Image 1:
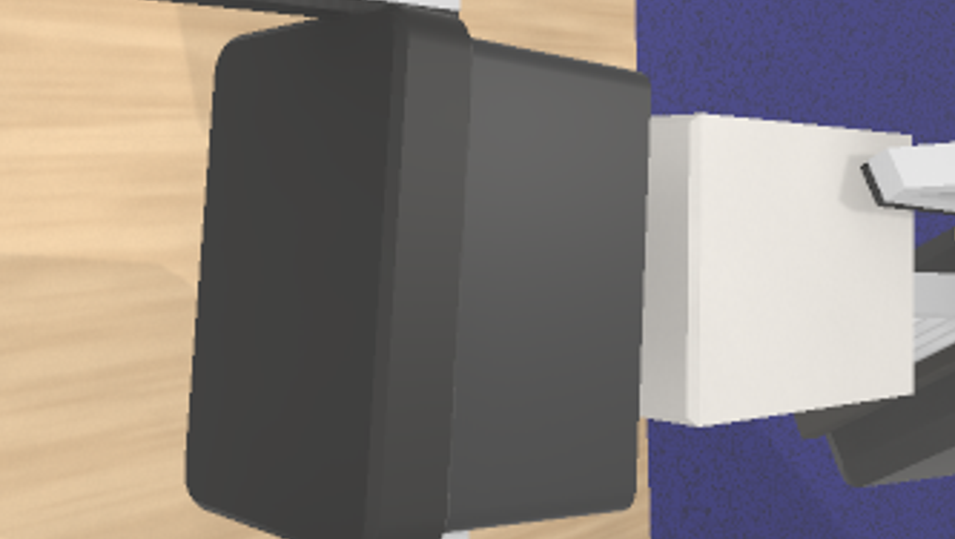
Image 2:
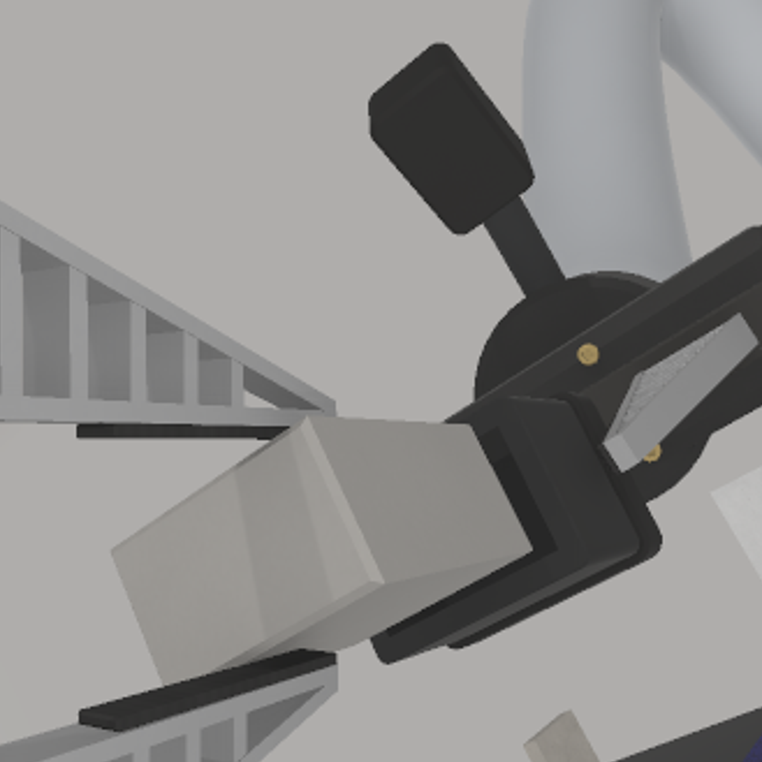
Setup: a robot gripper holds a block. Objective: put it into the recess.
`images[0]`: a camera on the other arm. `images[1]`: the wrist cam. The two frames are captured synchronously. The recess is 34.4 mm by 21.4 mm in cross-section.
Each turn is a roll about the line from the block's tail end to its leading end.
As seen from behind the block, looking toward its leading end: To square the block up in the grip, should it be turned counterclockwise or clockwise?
Clockwise
